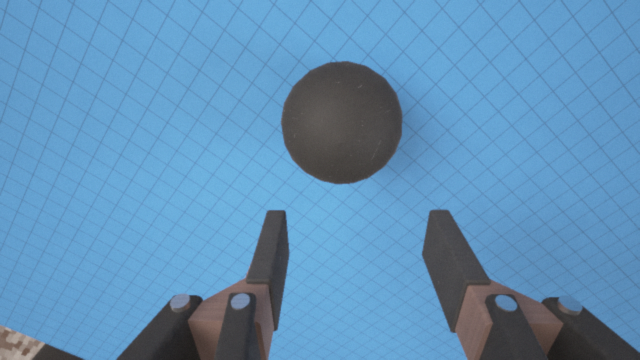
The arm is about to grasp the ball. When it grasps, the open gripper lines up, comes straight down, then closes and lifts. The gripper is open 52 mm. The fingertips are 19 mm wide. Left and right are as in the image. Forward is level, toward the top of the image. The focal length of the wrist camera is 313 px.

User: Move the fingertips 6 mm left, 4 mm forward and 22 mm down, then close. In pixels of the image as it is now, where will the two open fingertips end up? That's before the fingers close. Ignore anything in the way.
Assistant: (278, 193) and (397, 193)

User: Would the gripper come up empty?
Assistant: Yes.
